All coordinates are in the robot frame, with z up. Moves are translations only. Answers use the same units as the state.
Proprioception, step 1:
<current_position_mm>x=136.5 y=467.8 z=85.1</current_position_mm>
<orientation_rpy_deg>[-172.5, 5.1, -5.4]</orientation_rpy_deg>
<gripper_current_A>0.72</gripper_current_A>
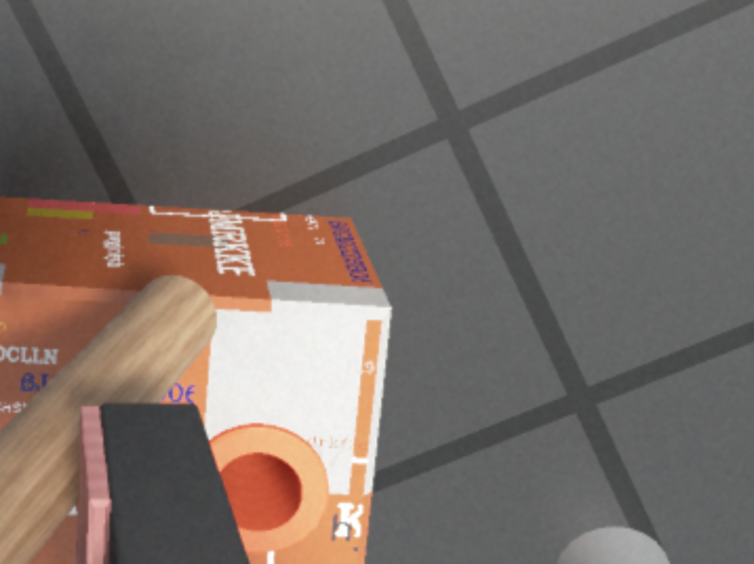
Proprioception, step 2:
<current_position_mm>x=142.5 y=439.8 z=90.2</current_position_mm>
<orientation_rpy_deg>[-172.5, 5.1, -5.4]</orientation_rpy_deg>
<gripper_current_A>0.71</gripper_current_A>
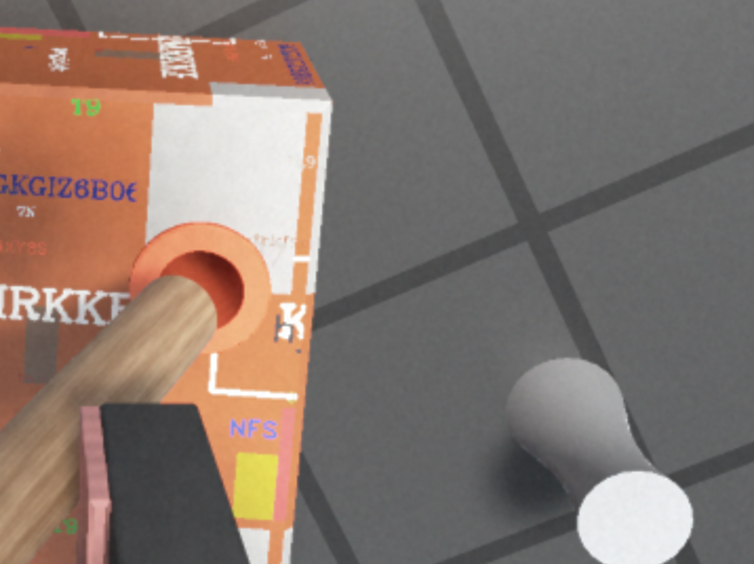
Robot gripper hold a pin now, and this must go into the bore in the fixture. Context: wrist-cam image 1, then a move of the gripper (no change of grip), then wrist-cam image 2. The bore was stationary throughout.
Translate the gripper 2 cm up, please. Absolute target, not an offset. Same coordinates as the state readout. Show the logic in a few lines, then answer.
Now at x=142.5 y=439.8 z=90.2
Move by x=0.0 y=0.0 z=20.0
x: 142.5 + 0.0 = 142.5
y: 439.8 + 0.0 = 439.8
z: 90.2 + 20.0 = 110.2
Answer: x=142.5 y=439.8 z=110.2
